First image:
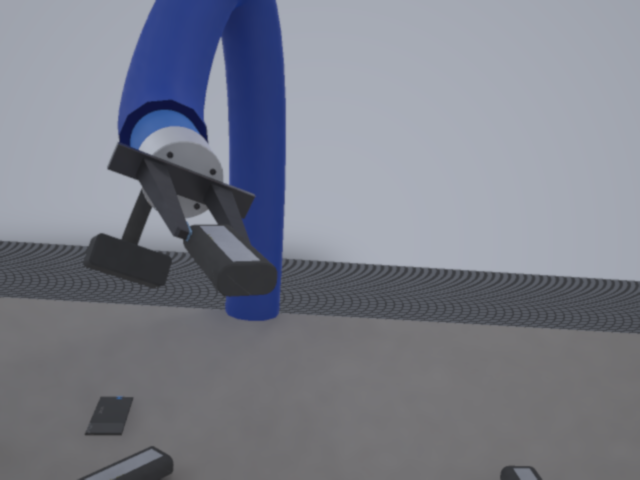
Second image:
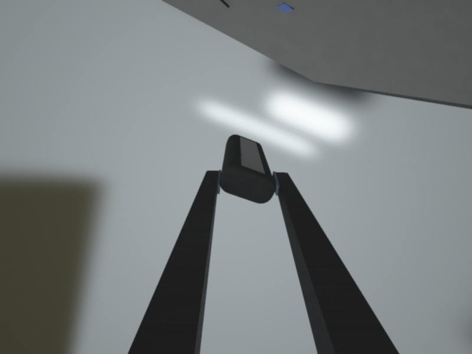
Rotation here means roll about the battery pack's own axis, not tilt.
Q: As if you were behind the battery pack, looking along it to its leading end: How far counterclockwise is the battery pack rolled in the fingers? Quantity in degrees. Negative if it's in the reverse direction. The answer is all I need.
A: -19
